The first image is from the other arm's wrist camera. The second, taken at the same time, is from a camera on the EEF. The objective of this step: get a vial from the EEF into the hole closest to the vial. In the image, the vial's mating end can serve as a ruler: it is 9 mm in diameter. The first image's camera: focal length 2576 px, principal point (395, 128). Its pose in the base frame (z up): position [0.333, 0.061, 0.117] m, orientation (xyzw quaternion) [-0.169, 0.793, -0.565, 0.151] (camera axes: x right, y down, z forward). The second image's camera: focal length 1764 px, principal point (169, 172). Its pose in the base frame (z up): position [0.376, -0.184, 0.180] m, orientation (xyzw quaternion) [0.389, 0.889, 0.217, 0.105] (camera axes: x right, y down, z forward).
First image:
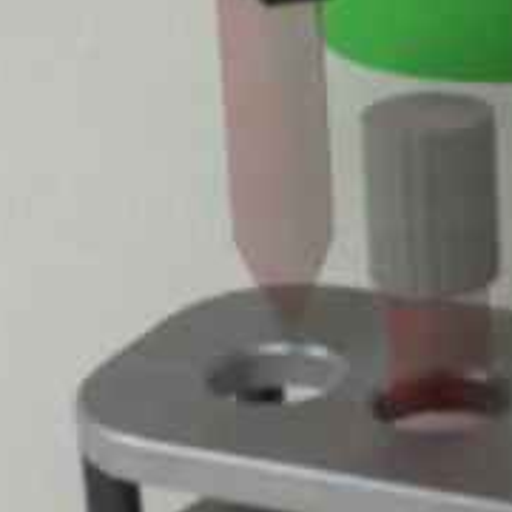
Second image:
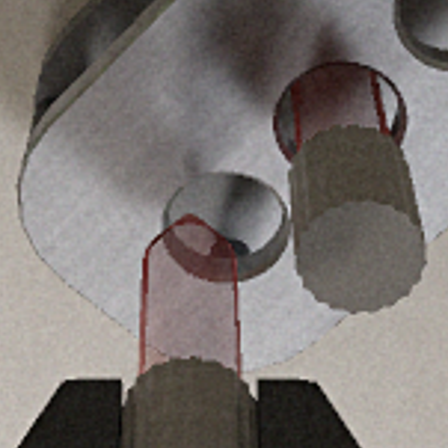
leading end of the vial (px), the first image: (288, 318)
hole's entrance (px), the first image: (274, 372)
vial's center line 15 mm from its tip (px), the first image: (279, 162)
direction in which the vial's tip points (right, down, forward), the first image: [0.04, 0.95, 0.32]
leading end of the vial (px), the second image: (189, 223)
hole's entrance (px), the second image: (225, 228)
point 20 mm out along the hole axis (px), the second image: (228, 336)
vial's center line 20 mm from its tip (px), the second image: (189, 334)
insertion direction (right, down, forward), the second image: [0.02, -0.47, 0.88]
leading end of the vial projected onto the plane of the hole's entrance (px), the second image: (190, 206)
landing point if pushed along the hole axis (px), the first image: (291, 353)
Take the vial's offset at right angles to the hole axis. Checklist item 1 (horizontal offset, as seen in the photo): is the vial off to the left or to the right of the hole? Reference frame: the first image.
Right
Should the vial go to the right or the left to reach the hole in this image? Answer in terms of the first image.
The left
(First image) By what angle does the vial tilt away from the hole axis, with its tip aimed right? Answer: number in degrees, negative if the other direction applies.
0
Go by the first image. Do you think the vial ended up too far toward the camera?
No
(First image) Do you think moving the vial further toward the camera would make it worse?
No
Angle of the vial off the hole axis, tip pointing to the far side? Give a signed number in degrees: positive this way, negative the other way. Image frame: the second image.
0
